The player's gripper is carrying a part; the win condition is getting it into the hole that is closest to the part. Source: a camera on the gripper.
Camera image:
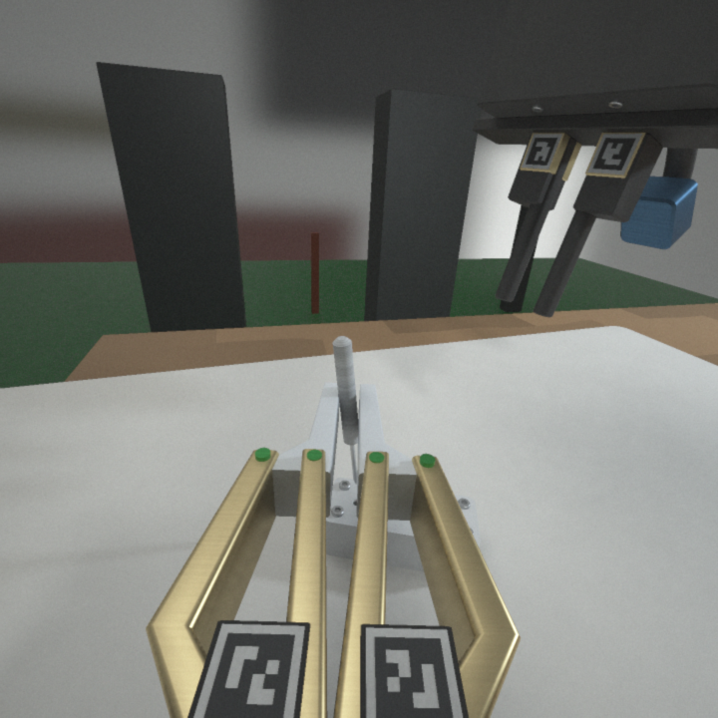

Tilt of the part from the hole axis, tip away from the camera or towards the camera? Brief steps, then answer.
If it were straight, the part would be seen about 45° from end-on
It's seen about 43° from end-on
Its back end leans 45 - 43 = 2° towards the camera, so its tip points away from the camera
Answer: Away

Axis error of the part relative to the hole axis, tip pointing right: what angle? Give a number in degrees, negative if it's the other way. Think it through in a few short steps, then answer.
Tip at (356, 484)
50 mm back along its center line: (347, 393)
If it were straight, that would be at (361, 390)
The difference has a component of 13.7 px left
At about 2.52 px/mm, that's 13.7 / 2.52 = 5.4 mm
Its back end leans asin(5.4 / 50) = 6° that way, so its tip points right
Answer: +6

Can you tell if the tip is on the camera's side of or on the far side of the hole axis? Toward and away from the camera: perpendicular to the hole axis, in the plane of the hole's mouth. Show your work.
Tip at (356, 484), hole at (355, 502)
Gap along the axis ≈ 6.8 mm
Pushed straight in, it lands at (355, 495)
Its miss has a component of 7.0 px away from the camera
Scale that way ≈ 1.7 px/mm
Offset = 7.0 / 1.7 = 4.1 mm
Answer: Far side
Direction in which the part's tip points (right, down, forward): [0.06, 0.88, 0.47]
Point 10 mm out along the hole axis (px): (356, 485)
